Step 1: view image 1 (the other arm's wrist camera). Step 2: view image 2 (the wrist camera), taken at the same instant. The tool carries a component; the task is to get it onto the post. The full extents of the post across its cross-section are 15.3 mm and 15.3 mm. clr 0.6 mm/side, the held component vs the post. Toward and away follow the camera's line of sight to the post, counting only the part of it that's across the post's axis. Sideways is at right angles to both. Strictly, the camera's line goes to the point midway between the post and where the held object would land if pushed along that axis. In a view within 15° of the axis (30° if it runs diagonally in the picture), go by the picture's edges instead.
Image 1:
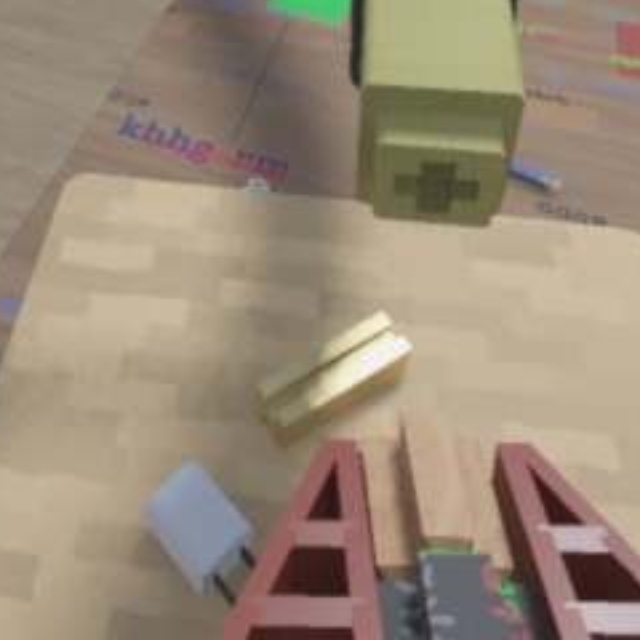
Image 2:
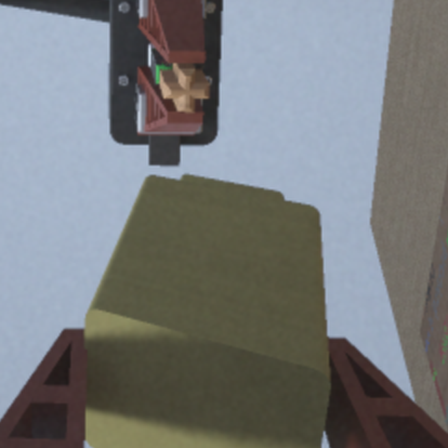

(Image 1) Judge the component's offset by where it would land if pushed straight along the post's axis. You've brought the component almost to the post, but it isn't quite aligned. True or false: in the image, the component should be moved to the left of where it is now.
True
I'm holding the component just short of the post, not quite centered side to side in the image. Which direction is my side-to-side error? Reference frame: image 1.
Rightward.
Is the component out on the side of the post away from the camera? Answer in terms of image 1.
Yes
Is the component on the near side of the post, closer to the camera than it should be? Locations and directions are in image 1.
No
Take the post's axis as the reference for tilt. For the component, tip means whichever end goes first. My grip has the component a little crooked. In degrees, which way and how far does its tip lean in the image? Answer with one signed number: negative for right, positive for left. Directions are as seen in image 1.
11.3°
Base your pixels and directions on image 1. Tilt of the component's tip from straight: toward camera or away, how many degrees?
Away, 15.3°
